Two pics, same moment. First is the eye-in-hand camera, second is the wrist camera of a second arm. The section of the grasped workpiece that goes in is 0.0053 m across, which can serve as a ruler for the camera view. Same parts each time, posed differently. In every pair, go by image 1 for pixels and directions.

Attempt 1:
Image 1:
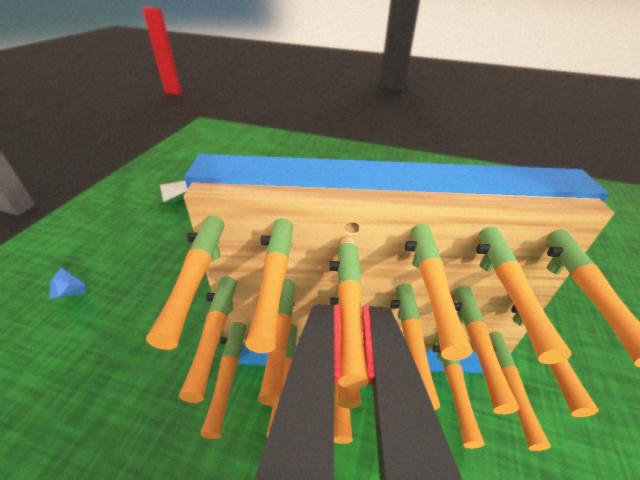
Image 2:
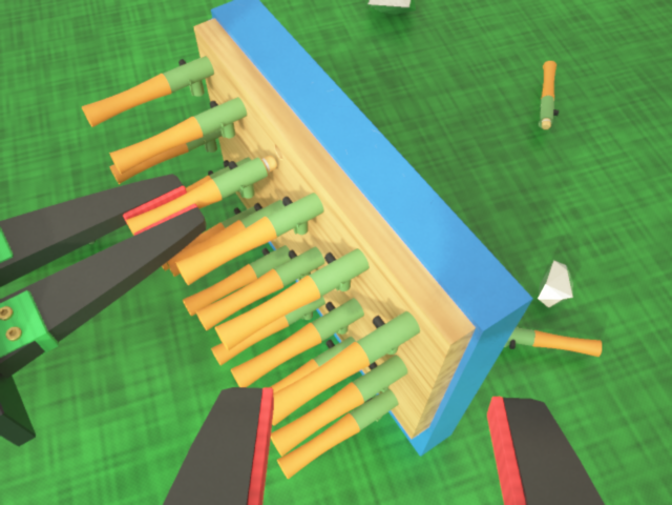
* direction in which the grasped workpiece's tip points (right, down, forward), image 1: [0.02, -0.64, 0.76]

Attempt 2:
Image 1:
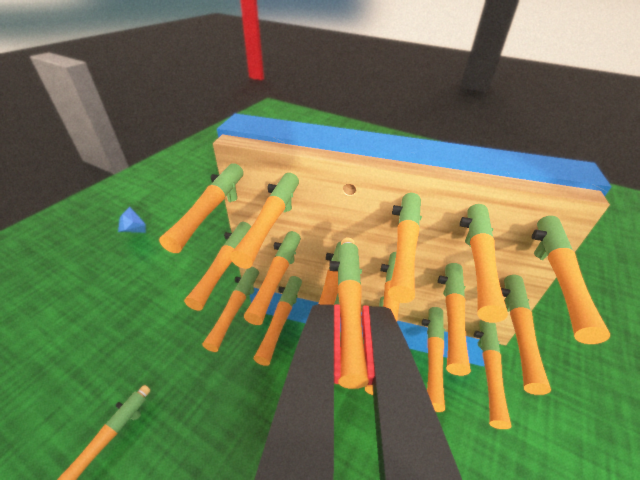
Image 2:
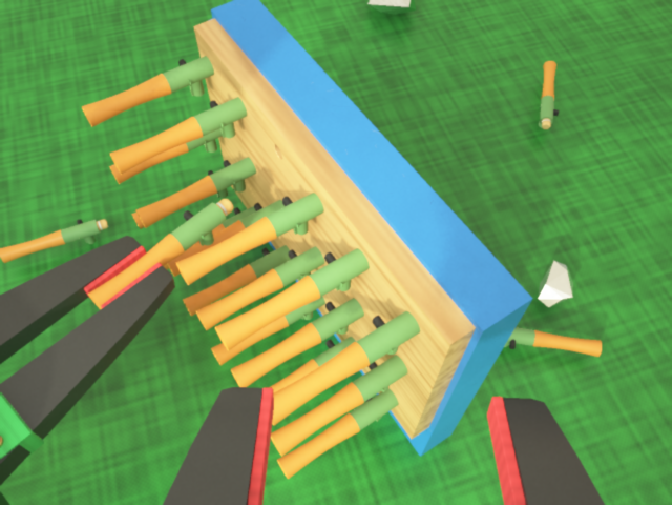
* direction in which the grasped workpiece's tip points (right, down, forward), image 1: [0.02, -0.64, 0.77]

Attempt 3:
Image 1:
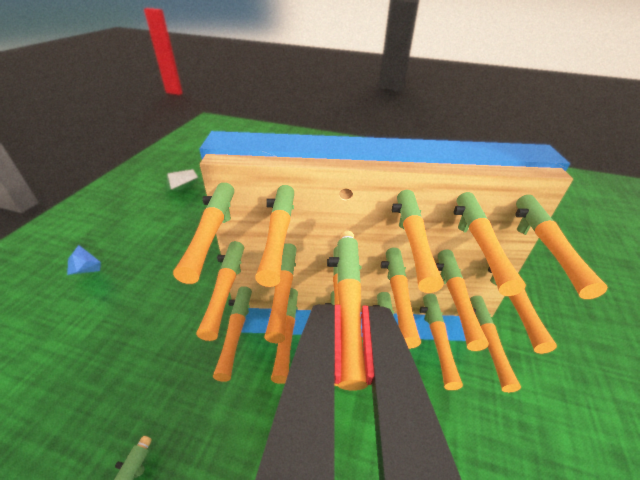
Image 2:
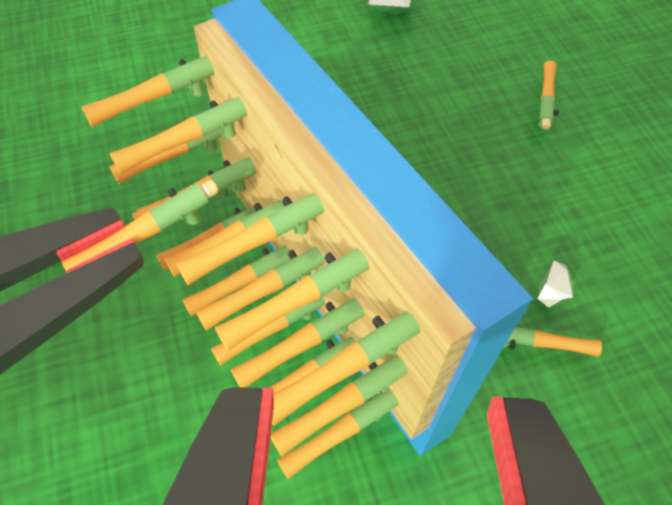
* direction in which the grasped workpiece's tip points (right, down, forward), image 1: [0.01, -0.73, 0.69]

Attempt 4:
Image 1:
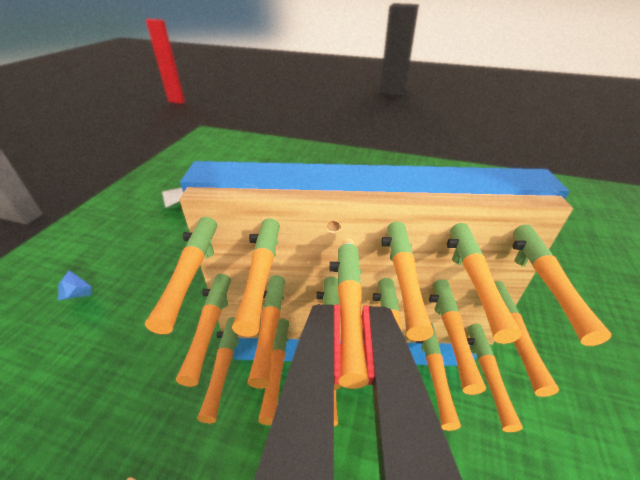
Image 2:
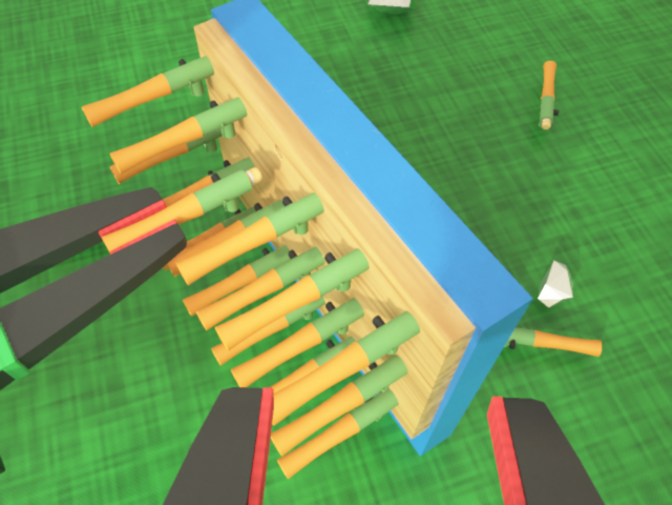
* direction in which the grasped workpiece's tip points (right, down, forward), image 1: [0.02, -0.63, 0.77]

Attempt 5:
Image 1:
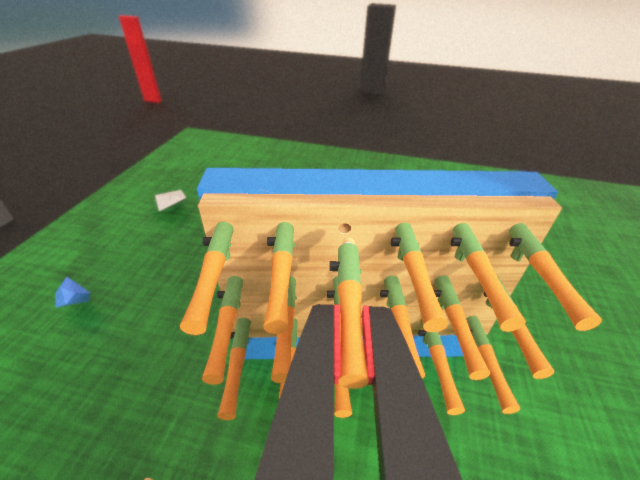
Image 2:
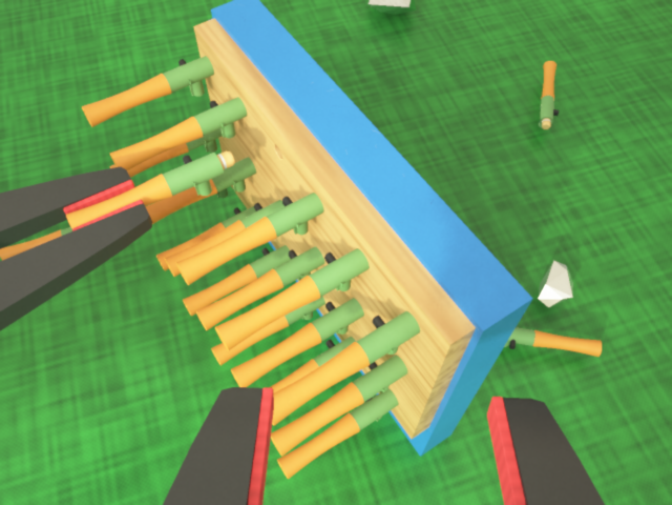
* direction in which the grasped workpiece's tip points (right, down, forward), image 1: [0.02, -0.64, 0.77]

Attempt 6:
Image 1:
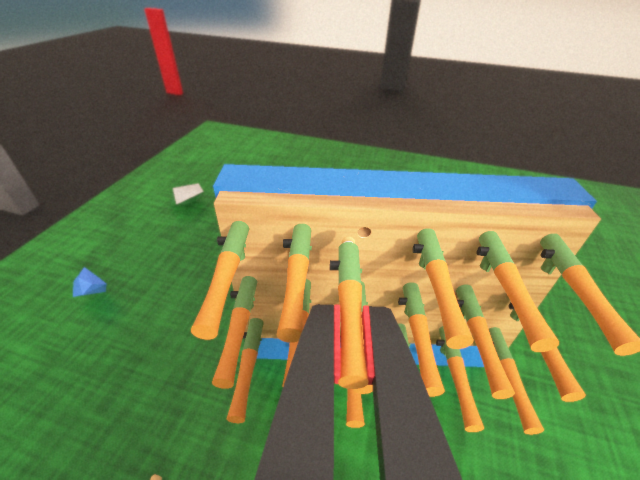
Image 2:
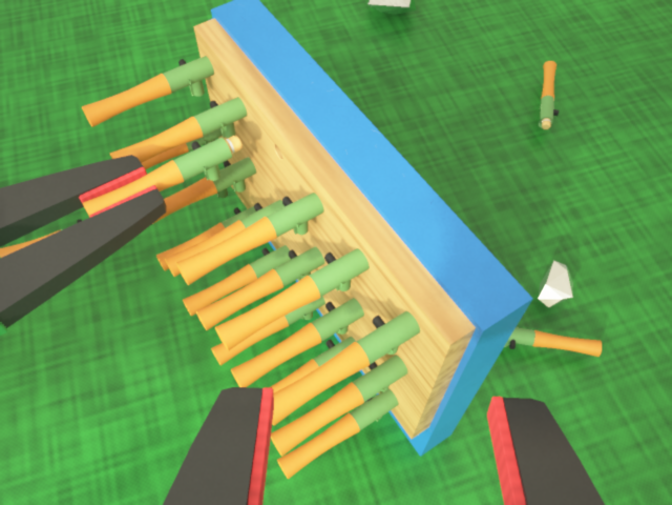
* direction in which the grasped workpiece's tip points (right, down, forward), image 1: [0.02, -0.66, 0.75]
